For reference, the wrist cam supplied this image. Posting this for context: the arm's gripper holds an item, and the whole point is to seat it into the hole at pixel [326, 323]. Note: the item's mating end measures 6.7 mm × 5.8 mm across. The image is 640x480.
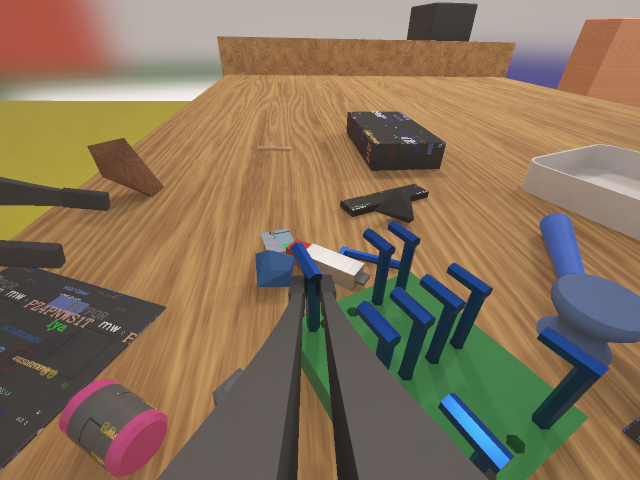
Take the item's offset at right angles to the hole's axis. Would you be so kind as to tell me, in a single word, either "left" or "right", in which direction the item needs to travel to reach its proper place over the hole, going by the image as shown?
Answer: right
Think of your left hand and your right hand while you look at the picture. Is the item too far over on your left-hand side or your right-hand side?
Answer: It's too far over on the left-hand side.
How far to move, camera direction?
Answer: 4 mm away from the camera.
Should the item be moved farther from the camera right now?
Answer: Yes
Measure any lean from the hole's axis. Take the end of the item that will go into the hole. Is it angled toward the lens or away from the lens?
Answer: Away from the lens
